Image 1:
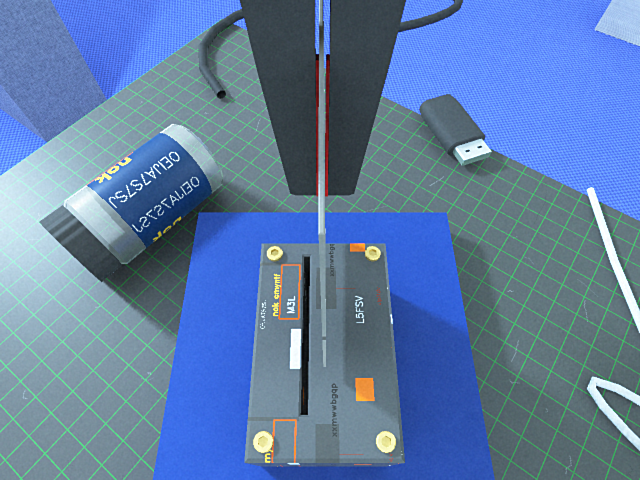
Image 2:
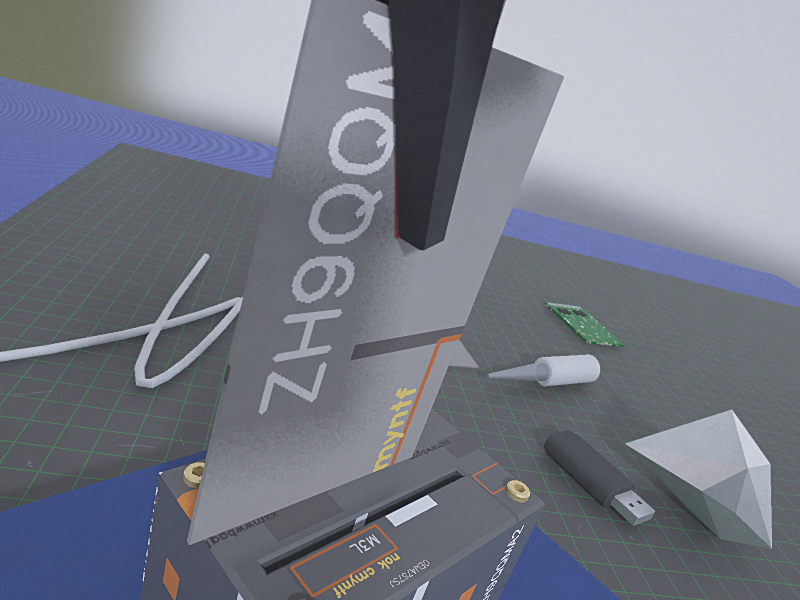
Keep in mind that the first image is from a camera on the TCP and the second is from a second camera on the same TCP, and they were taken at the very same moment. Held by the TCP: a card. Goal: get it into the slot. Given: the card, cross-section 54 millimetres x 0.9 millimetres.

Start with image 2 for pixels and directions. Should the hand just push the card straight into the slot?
Not yet. Move the card 12.8 mm right and 6.1 mm away from the camera. Then guide it straight in.
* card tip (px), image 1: (324, 286)
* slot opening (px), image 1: (305, 327)
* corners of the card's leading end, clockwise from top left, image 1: (322, 223), (325, 223), (326, 362), (323, 362)
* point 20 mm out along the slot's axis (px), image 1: (303, 306)
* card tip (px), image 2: (317, 493)
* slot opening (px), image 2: (378, 511)
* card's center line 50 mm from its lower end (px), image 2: (393, 265)
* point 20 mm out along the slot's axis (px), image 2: (404, 435)
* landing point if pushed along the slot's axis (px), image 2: (311, 512)
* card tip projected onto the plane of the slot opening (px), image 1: (324, 292)

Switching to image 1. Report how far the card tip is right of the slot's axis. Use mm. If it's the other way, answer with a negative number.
6.8
